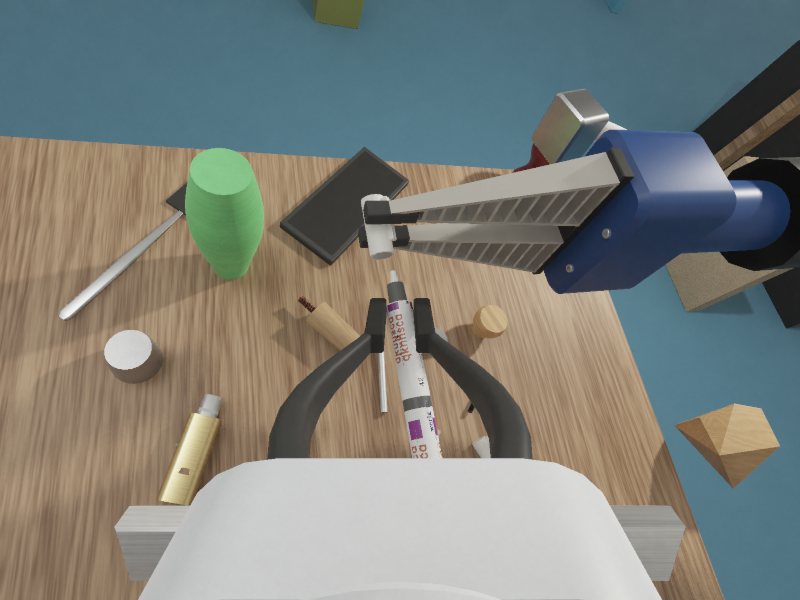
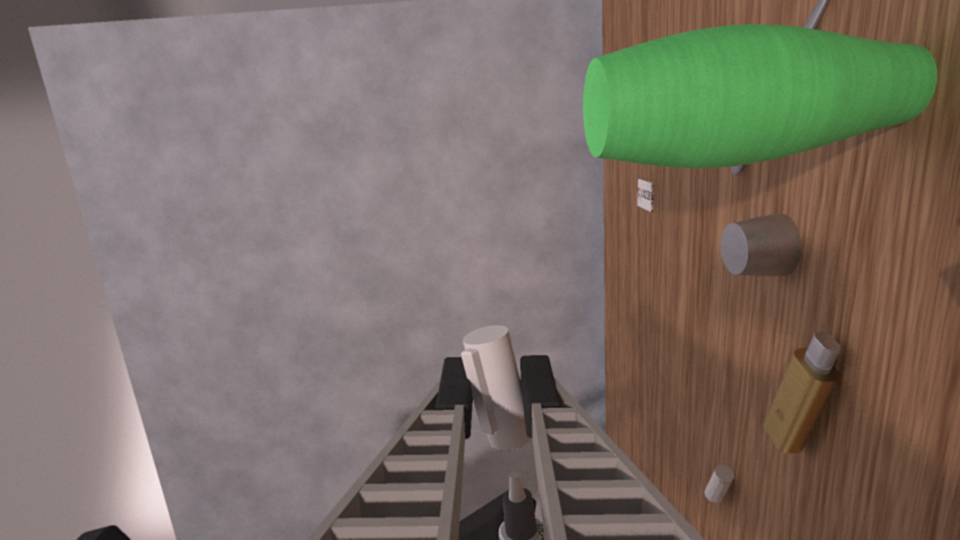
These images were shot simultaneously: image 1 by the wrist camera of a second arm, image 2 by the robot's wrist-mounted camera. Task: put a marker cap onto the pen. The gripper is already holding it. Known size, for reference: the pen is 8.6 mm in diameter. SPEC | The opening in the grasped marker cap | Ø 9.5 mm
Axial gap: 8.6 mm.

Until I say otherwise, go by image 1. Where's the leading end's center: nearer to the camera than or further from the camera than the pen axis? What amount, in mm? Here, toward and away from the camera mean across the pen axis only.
Nearer, 1 mm

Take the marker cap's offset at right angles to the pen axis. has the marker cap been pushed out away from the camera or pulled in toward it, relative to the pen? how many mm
pulled in toward the camera, 1 mm

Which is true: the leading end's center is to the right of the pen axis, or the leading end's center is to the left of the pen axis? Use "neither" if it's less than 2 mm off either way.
Left

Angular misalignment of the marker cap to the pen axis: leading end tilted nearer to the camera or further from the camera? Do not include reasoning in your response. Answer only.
Further

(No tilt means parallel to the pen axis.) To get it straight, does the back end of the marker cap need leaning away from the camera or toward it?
Away from the camera
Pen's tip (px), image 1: (392, 271)
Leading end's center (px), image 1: (382, 255)
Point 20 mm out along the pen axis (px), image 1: (385, 234)
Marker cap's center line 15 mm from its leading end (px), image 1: (377, 226)
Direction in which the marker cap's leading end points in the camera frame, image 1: [0.17, 0.96, -0.21]
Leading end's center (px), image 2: (511, 437)
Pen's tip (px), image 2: (514, 474)
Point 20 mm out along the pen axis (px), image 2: (506, 405)
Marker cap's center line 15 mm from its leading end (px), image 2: (498, 386)
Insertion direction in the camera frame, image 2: [0.12, 0.96, 0.26]
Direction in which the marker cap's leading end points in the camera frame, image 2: [0.23, 0.95, 0.22]
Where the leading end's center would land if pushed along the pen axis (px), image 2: (514, 466)
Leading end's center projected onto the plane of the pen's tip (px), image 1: (385, 272)

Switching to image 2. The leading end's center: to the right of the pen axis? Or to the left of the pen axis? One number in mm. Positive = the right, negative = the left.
0

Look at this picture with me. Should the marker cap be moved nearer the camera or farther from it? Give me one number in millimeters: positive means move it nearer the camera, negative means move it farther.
+3 mm

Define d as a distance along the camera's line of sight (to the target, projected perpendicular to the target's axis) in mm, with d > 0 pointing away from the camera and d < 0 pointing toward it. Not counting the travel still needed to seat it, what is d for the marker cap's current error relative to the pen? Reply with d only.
3
